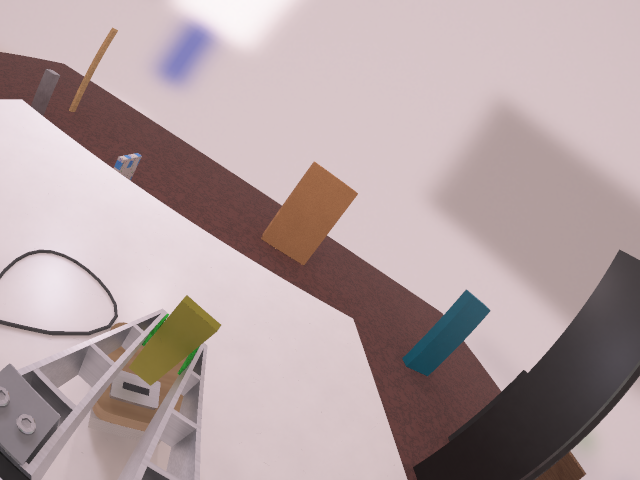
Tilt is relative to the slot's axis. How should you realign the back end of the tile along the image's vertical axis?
Tilt it down
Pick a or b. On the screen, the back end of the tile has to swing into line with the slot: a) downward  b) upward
a
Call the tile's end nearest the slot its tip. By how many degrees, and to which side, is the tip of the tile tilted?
2° to the left
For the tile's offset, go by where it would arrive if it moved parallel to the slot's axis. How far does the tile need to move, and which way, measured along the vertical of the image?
5.5 mm toward the bottom
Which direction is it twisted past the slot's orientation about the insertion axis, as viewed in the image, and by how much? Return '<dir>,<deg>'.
clockwise,25
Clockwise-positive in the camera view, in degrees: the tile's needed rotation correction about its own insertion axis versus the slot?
-25°
